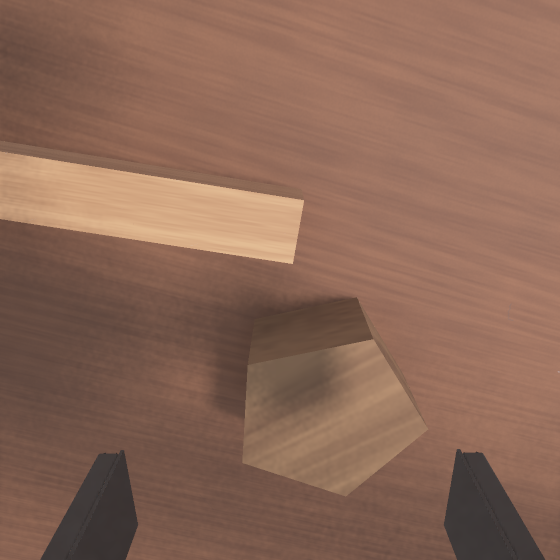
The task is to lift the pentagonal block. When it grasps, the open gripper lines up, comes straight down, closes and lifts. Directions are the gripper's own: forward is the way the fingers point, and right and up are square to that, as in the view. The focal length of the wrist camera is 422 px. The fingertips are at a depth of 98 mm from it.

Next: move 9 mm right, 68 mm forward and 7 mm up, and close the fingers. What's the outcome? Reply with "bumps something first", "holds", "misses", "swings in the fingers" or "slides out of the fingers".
holds

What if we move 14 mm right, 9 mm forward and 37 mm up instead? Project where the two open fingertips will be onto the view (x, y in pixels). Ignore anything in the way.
[182, 329] and [520, 326]
